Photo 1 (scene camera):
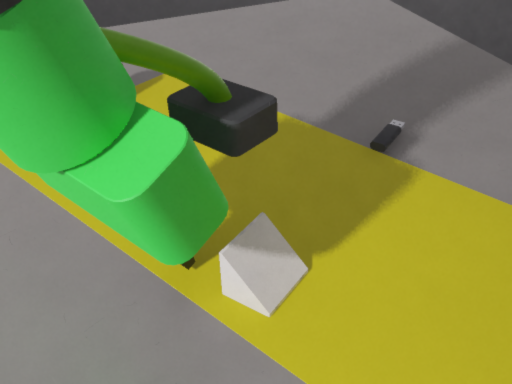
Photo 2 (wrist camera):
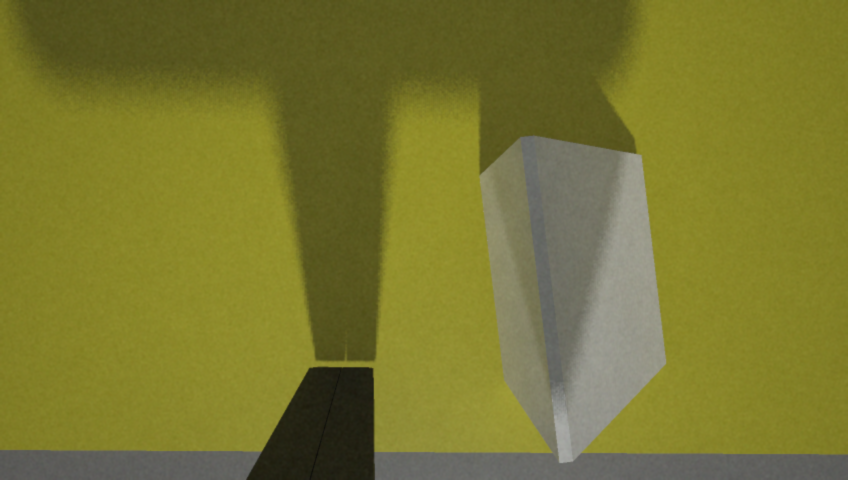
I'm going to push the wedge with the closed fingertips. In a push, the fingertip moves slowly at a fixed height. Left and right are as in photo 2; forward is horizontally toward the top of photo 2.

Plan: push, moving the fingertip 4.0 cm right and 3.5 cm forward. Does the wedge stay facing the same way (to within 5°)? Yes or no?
No

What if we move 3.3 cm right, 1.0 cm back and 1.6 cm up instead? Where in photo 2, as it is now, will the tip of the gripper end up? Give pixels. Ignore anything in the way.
(512, 459)

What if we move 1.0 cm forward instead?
(343, 332)

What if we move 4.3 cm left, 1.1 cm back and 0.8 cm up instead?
(115, 448)
